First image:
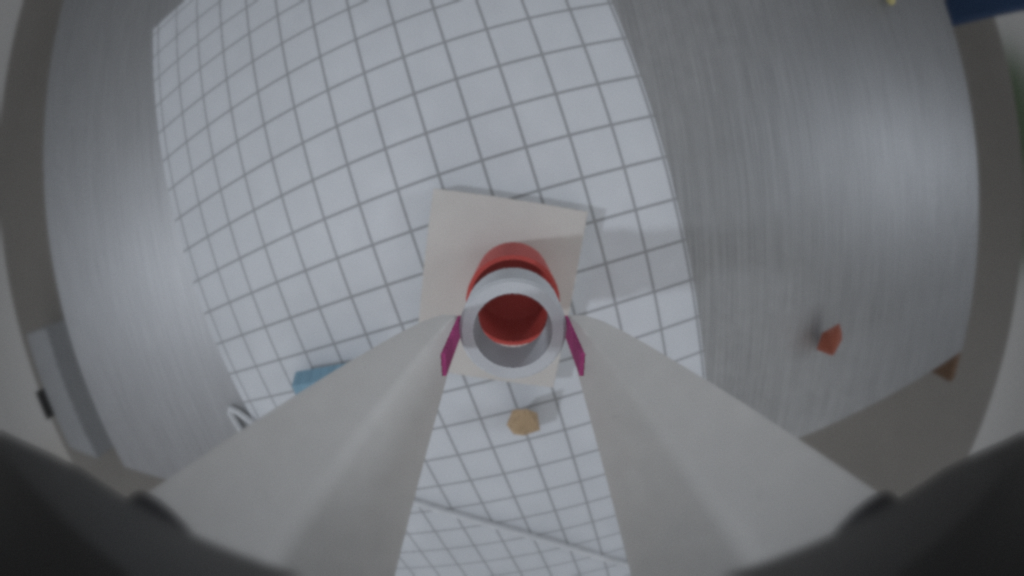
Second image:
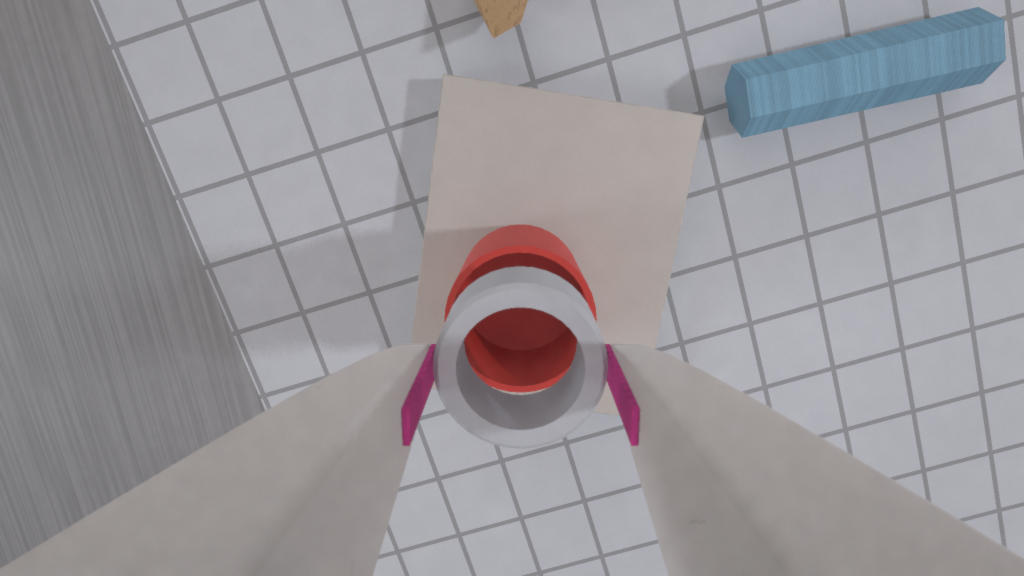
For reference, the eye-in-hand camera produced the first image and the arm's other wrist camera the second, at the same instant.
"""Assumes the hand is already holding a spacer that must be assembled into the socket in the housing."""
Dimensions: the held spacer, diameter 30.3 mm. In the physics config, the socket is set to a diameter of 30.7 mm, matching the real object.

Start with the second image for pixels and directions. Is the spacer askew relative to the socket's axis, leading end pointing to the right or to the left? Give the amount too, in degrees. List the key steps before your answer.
Leading end at [520, 342]
10 mm back along its center line: [520, 358]
If it were straight, that would be at [520, 358]
The difference has a component of 0.0 px to the right
At about 5.52 px/mm, that's 0.0 / 5.52 = 0.0 mm
Its tail end leans asin(0.0 / 10) = 0° that way
Final answer: 0°
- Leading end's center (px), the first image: [512, 314]
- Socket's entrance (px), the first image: [512, 301]
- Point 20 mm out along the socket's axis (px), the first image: [512, 319]
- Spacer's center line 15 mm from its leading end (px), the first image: [512, 330]
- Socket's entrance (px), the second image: [520, 321]
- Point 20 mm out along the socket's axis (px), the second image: [520, 349]
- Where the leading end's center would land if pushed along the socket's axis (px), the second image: [520, 321]
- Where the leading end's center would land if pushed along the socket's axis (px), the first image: [512, 301]
